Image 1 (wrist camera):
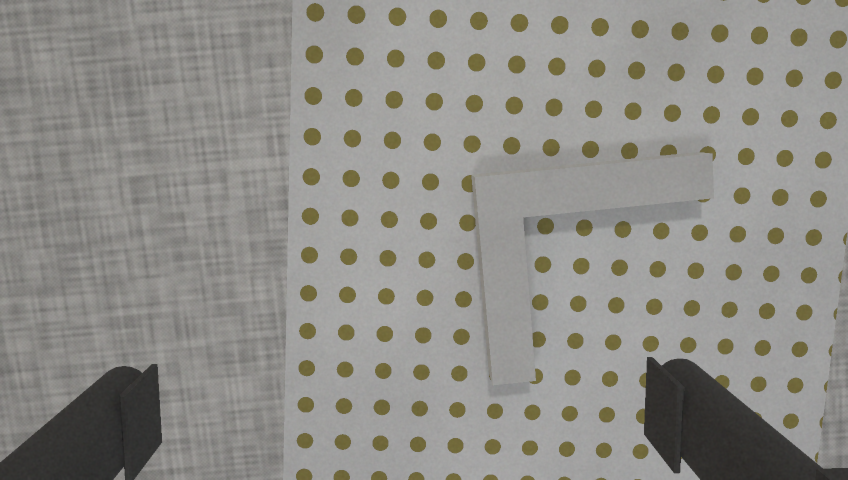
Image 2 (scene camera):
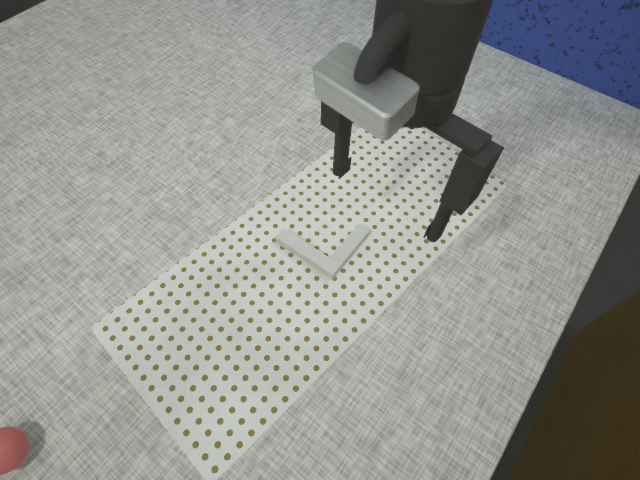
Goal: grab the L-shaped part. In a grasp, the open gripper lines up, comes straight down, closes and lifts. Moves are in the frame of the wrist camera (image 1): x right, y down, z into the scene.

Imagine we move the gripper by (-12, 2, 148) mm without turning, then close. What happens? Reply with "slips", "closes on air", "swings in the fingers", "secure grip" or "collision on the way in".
collision on the way in

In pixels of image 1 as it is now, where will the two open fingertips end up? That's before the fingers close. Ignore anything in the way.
(257, 328) and (509, 325)

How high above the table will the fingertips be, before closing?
6 mm
